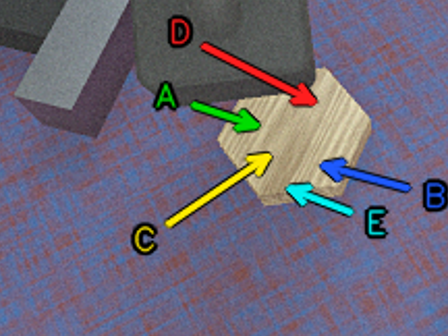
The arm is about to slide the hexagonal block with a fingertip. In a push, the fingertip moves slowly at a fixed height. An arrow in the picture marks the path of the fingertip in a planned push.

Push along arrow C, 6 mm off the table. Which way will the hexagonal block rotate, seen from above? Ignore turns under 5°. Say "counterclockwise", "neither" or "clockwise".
neither
